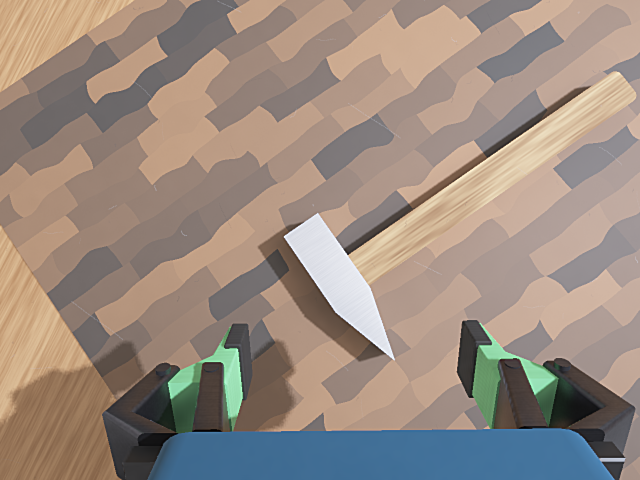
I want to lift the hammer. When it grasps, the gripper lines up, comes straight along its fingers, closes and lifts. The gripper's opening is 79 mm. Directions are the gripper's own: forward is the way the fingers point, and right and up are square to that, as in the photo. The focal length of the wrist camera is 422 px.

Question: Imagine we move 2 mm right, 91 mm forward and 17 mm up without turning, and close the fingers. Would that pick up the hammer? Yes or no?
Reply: No

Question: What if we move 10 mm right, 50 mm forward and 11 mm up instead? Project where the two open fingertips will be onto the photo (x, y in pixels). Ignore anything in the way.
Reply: [286, 271] and [450, 268]

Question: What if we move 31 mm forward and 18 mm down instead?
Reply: [264, 345] and [435, 343]

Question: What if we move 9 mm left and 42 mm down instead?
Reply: [236, 436] and [428, 434]

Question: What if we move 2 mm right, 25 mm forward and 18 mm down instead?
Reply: [267, 351] and [443, 348]

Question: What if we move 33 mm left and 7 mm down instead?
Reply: [168, 365] and [372, 363]

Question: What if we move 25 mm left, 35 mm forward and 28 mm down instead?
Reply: [214, 357] and [378, 354]

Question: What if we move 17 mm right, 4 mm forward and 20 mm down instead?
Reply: [297, 386] and [493, 384]
